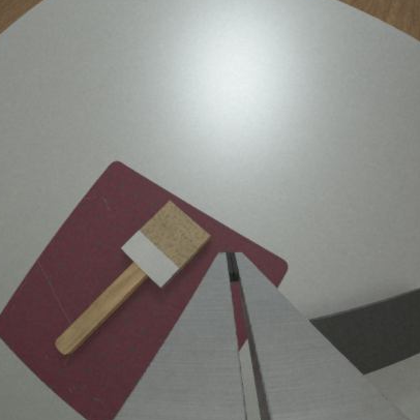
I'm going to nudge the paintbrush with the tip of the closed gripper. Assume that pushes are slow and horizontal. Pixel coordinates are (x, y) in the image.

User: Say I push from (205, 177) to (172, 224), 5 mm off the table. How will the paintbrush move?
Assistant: It slides along with almost no turn.
